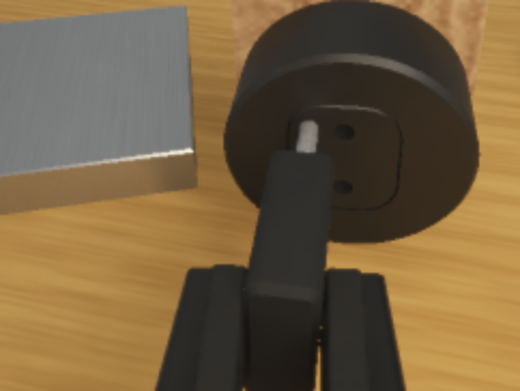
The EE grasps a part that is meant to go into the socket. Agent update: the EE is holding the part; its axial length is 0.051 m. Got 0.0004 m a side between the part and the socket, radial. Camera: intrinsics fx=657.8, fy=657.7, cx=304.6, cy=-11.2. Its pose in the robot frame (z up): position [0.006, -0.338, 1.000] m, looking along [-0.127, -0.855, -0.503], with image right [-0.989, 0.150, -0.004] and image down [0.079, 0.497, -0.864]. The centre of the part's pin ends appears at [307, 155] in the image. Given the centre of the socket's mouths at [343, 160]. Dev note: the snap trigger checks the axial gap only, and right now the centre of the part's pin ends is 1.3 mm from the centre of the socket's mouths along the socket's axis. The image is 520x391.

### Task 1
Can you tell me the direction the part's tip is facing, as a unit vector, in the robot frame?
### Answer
[-0.25, -0.97, 0.00]
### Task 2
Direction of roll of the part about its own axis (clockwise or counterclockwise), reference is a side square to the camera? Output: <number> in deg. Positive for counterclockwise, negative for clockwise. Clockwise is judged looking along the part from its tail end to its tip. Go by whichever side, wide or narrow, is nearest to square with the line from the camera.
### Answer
4
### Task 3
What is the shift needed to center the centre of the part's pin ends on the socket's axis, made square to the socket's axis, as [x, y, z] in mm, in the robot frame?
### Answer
[-8.6, 2.2, -2.3]
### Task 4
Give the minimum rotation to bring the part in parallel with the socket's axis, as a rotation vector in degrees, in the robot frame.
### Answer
[0, 0, 0]
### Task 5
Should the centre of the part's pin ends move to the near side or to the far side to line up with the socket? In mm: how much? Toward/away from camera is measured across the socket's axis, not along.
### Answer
1.7 mm to the far side
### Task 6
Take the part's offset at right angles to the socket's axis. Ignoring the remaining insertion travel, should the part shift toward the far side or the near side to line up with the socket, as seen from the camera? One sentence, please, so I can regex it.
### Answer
It should shift toward the far side.
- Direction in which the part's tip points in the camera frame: [0.10, -0.50, 0.86]
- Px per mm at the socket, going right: 4.0
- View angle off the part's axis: 45 deg
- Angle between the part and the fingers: 6 deg
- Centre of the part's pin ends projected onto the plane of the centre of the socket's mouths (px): [308, 151]
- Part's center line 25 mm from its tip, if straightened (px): [296, 237]
